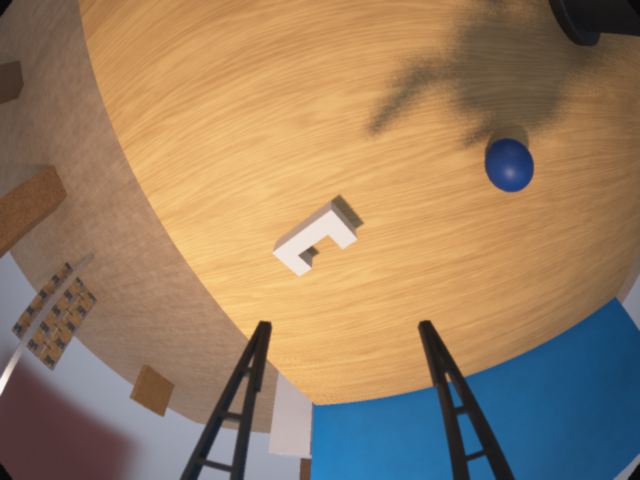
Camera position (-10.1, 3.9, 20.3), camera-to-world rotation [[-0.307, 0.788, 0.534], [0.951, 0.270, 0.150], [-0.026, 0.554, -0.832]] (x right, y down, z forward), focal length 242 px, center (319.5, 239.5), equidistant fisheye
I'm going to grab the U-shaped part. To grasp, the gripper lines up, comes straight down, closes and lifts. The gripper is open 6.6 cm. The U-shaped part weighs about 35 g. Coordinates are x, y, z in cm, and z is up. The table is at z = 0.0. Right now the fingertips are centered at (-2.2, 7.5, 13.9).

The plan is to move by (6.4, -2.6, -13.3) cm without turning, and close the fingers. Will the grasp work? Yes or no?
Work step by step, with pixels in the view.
Open fingertips: (259, 246) and (324, 248)
Their height above the table: 0.6 cm
Way in: clear.
The fingers overlap it by 1.3 cm from their tips.
Width at the pads: 2.5 cm
Once gripped, the pads press on it about 25° from head-on.
Weight: about 35 g
Center of mass: (311, 238), 2.6 cm horizontally from the middle of where it's gripped
The pads can hold that.
Answer: Yes
